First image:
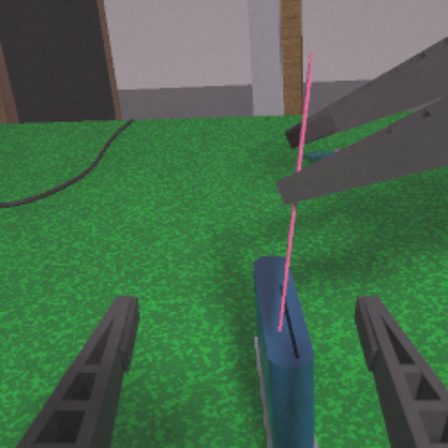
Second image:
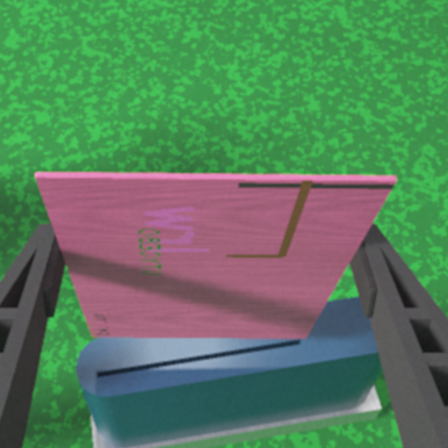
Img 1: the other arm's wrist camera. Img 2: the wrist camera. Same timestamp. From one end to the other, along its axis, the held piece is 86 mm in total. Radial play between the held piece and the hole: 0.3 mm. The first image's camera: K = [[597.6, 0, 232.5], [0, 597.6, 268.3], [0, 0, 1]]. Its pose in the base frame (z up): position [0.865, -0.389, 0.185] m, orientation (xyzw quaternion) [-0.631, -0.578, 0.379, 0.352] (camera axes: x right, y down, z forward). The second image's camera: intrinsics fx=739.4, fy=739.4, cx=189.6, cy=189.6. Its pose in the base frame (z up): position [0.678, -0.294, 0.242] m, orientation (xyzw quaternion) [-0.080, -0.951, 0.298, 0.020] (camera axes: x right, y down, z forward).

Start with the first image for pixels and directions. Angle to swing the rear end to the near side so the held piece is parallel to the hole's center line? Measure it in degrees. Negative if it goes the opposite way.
1.2
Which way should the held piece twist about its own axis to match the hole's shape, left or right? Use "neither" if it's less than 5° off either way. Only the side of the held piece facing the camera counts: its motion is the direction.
Right
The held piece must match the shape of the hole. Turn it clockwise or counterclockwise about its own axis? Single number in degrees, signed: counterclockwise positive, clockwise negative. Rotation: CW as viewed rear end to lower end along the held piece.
9.5
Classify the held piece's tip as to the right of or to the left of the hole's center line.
Left
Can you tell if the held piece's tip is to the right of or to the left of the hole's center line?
Left
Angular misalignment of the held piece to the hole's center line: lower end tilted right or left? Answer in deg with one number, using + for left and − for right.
7.7
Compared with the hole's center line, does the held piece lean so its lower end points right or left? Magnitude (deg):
Left, 7.7°
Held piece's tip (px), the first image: (283, 294)
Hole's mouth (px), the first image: (287, 317)
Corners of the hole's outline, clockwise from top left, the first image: (278, 284), (282, 284), (299, 356), (295, 356)
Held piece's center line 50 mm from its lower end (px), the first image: (298, 170)
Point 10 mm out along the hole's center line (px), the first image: (287, 295)
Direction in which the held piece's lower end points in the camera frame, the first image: [-0.06, 0.89, 0.45]
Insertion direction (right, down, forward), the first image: [0.07, 0.88, 0.46]
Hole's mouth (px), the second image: (200, 358)
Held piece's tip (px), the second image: (199, 336)
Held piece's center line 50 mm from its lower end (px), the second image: (207, 264)
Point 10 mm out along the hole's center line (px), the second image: (200, 342)
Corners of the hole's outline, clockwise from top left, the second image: (100, 371), (297, 339), (298, 344), (100, 376)
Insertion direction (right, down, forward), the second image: [0.01, 0.57, 0.82]
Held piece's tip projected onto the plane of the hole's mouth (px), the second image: (199, 352)
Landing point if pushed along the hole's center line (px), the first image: (284, 317)
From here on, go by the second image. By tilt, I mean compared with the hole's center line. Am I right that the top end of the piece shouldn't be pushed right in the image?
Yes
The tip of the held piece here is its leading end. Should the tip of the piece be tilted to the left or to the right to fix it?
The tip should be tilted to the right.
